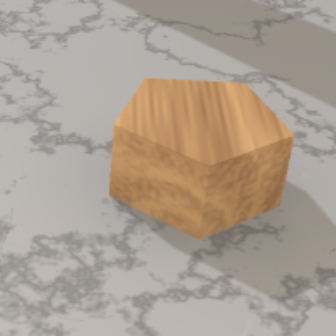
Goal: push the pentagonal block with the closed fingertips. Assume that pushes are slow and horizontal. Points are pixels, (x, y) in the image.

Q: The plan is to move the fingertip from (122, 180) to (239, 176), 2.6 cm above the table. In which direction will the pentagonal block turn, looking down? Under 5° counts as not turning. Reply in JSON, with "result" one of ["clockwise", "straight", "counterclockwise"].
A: {"result": "counterclockwise"}
